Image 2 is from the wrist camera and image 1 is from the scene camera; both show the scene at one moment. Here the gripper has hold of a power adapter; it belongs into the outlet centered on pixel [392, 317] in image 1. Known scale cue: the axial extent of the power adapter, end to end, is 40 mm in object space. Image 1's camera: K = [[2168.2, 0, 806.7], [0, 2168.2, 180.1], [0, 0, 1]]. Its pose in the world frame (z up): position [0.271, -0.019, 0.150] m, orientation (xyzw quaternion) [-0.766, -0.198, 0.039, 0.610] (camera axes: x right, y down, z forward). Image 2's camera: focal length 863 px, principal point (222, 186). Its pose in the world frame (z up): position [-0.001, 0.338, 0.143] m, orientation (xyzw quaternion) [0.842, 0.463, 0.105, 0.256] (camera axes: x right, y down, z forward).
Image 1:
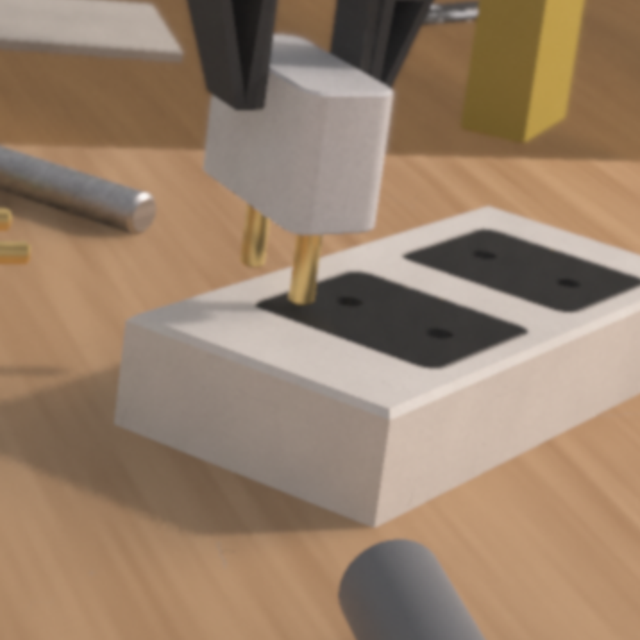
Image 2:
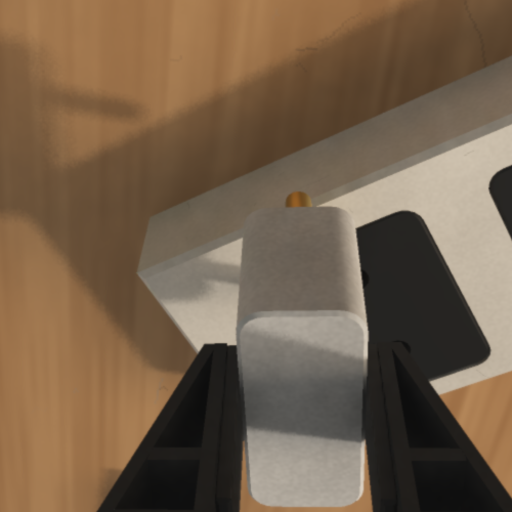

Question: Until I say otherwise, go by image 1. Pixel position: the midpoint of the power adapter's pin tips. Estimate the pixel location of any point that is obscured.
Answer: (276, 282)
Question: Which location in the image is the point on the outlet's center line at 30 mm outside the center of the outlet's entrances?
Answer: (416, 152)
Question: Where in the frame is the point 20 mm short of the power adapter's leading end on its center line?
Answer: (290, 173)
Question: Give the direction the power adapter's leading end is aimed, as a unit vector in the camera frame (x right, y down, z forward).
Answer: [-0.18, 0.95, 0.25]
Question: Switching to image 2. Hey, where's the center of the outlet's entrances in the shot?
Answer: (376, 315)
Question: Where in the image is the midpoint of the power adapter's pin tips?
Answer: (299, 246)
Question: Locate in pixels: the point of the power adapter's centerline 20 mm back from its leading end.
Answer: (301, 322)
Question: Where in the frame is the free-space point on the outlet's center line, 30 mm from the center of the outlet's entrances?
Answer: (394, 442)
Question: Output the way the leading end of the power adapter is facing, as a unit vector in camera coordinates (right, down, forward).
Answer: [0.06, -0.53, 0.85]
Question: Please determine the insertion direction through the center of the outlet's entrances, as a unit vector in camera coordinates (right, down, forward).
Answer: [0.06, -0.53, 0.85]
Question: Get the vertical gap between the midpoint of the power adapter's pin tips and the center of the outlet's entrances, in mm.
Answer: 1.1
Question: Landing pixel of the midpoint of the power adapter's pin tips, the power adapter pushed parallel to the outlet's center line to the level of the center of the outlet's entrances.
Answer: (299, 242)
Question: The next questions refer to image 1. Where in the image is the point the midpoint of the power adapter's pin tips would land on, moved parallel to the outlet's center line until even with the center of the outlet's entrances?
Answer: (275, 288)
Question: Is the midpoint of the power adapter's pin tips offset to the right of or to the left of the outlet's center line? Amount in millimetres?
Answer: 20.5 mm left
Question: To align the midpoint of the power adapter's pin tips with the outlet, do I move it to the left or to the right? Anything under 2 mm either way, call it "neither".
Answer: right
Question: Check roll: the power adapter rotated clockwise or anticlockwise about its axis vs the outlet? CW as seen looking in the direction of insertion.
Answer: clockwise
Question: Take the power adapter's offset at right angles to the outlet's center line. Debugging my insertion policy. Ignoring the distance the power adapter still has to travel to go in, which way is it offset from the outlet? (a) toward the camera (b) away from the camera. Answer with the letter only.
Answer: b
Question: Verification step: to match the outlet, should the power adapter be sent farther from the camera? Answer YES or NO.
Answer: NO
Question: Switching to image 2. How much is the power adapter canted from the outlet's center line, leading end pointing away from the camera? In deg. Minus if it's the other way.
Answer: 0.0
